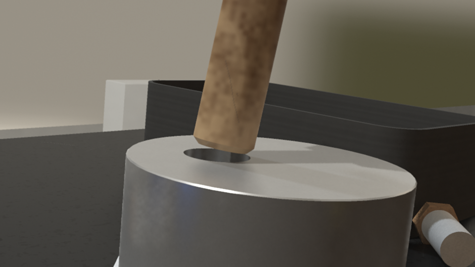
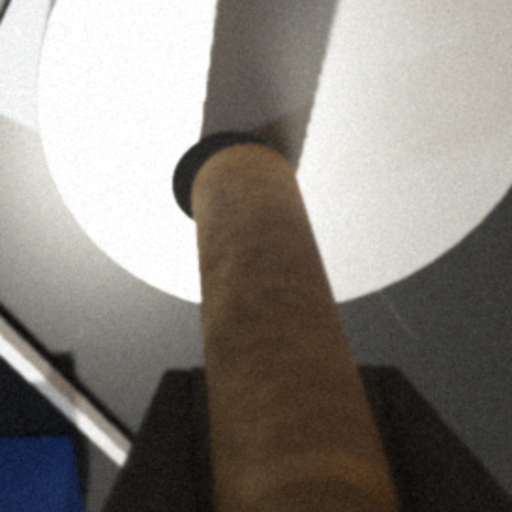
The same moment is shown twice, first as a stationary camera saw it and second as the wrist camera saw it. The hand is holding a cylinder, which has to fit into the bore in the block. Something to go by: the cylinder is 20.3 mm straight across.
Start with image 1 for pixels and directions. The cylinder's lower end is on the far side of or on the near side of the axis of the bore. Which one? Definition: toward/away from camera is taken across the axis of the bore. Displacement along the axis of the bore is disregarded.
near side

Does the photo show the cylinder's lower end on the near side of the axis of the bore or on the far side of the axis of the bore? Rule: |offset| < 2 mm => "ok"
near side

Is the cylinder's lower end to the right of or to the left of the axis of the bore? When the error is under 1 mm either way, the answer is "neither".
right

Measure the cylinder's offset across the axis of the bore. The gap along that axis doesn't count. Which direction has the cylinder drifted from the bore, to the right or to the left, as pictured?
It has drifted to the right.

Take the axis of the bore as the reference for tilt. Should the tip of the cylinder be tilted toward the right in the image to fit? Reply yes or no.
yes

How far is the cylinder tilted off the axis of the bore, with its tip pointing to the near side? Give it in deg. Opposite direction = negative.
+5

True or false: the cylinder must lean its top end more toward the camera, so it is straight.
True
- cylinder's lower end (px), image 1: [222, 148]
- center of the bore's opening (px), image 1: [217, 154]
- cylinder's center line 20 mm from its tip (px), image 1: [235, 88]
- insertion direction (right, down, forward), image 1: [-0.09, 0.98, 0.16]
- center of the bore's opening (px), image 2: [227, 183]
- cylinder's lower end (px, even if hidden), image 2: [244, 191]
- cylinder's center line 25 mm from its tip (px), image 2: [256, 253]
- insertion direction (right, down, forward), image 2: [0.00, -0.72, 0.70]
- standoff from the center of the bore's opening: 3.0 mm
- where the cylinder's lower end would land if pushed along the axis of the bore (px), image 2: [243, 182]
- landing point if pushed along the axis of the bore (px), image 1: [221, 156]
